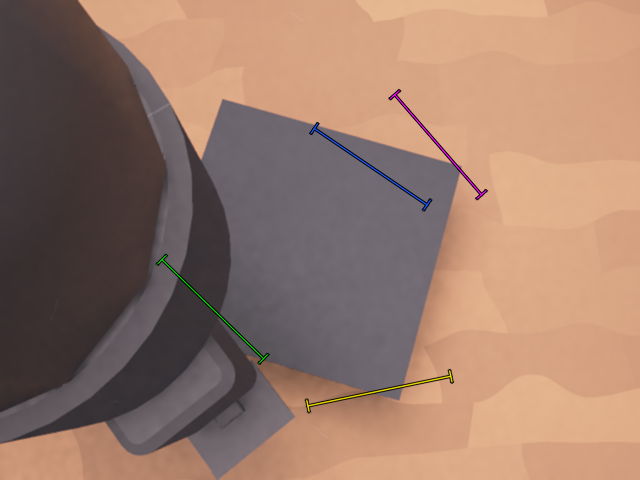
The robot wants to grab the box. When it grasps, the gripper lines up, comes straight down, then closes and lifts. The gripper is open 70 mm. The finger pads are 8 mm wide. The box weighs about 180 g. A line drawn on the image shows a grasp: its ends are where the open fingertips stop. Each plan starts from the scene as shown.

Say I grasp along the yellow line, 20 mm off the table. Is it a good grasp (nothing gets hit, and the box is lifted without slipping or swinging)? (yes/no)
no

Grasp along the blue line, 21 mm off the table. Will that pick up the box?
No.
